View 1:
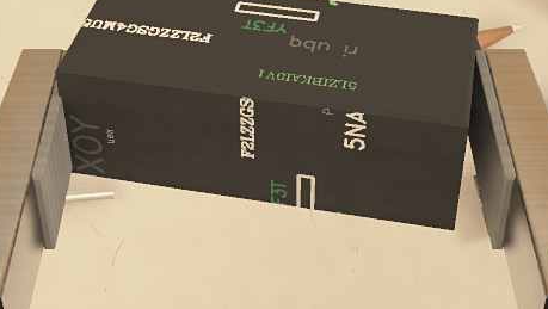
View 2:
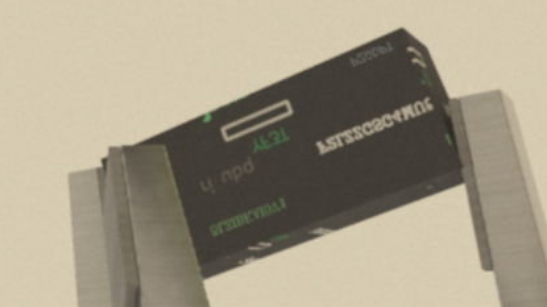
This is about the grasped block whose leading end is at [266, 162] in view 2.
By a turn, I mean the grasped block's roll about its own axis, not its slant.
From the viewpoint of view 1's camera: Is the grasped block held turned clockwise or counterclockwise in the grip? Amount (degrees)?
Clockwise, 12°

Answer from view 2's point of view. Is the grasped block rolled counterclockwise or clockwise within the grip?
Counterclockwise

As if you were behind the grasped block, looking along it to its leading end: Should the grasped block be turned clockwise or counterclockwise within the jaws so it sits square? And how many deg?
Counterclockwise, 12°
